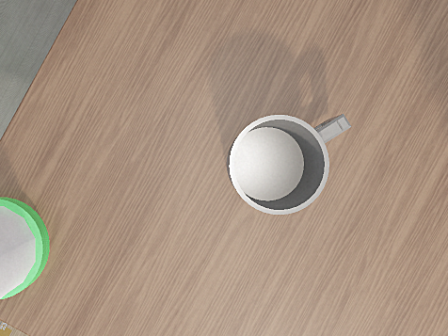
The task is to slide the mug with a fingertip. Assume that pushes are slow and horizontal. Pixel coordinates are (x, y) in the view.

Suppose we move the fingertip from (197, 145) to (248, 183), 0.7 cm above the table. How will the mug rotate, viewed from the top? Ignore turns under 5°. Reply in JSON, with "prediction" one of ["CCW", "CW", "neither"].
{"prediction": "CCW"}

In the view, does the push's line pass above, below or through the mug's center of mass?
Below it

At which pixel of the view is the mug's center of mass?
(277, 160)
